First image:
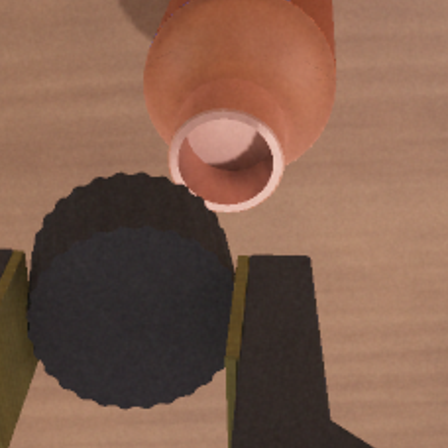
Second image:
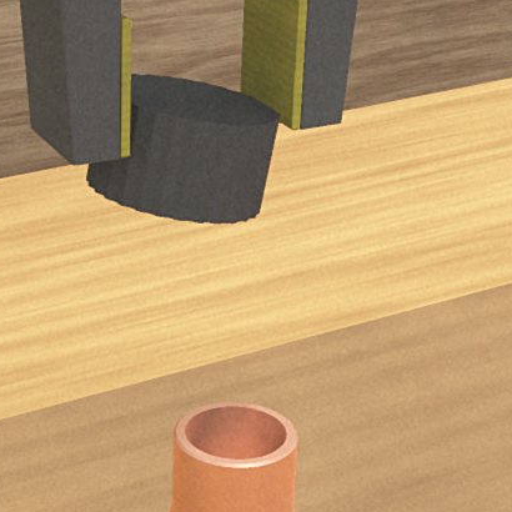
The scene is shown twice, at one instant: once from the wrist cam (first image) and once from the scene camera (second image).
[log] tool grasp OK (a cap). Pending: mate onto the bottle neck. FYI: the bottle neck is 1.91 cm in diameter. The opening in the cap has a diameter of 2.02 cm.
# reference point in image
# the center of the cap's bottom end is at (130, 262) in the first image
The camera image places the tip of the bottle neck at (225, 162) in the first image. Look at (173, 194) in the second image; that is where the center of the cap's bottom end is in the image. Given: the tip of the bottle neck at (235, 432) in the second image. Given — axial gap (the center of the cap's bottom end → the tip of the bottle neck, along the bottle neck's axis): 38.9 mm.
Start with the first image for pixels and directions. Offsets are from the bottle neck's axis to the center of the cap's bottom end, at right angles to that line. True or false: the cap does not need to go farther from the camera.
False
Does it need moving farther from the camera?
Yes.
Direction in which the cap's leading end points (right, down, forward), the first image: [-0.19, -0.50, 0.84]
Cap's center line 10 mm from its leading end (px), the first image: (133, 304)
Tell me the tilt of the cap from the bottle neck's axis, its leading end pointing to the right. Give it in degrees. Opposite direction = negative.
-10.6
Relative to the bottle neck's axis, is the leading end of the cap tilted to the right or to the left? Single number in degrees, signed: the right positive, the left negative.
-10.6
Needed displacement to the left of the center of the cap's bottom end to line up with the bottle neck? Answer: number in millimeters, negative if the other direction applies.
-10
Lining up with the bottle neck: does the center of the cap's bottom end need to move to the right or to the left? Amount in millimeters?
10 mm right
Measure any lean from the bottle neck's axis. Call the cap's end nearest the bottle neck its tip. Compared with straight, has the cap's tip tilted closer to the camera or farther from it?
Farther from the camera.
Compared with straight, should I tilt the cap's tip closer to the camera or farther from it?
Closer to the camera.
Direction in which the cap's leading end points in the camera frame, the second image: [-0.18, 0.92, 0.34]
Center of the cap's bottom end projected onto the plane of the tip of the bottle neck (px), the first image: (168, 132)
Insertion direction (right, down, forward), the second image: [-0.02, 0.89, 0.46]
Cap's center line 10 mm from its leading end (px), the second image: (186, 126)
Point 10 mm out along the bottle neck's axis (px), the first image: (220, 192)
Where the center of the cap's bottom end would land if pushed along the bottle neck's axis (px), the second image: (167, 428)
